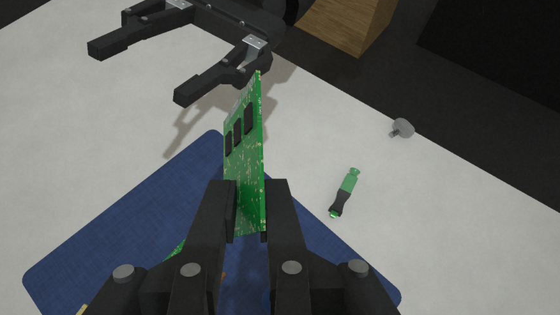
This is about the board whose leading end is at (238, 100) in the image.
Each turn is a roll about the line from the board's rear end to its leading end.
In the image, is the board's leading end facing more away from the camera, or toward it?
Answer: Away

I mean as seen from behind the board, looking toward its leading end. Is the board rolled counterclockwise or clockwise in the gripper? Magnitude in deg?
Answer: Clockwise, 20°

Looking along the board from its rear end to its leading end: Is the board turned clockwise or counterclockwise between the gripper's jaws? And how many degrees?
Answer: Clockwise, 20°

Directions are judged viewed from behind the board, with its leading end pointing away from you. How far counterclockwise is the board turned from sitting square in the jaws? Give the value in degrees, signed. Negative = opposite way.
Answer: -20
